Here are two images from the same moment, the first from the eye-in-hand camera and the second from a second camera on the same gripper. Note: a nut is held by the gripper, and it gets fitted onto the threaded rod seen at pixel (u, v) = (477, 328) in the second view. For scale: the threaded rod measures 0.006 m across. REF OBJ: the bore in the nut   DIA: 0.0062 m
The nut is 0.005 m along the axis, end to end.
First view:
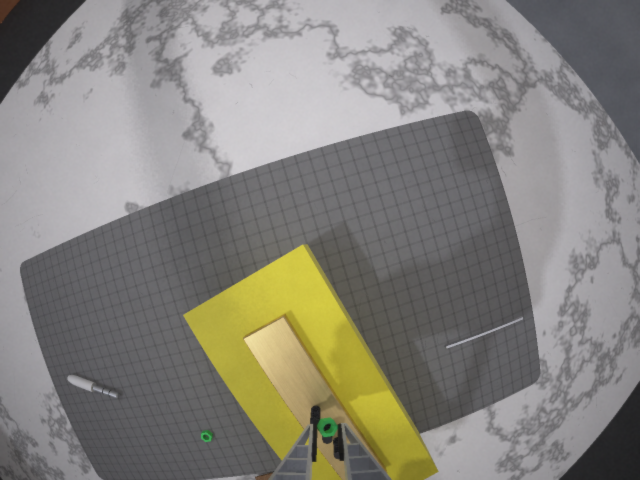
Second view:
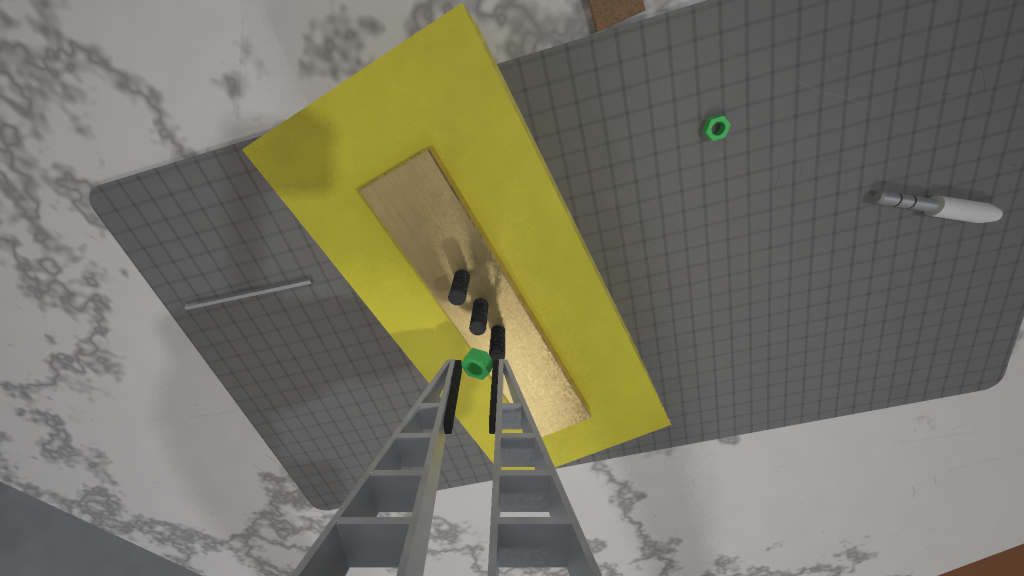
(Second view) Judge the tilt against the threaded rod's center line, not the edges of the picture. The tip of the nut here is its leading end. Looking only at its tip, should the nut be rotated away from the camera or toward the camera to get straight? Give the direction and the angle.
Away from the camera, 14.3°
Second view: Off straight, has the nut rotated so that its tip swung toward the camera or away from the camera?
Toward the camera
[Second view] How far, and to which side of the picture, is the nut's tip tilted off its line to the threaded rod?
18.8° to the right
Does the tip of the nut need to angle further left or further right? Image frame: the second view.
Further left
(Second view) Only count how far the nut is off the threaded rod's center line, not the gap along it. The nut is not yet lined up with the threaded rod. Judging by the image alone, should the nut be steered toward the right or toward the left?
Toward the left
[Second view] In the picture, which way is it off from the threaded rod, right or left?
right
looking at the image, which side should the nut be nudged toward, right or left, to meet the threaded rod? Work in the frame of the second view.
left
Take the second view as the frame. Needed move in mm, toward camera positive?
11 mm
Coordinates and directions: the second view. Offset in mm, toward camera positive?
-11 mm
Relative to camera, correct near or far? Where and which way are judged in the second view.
Near
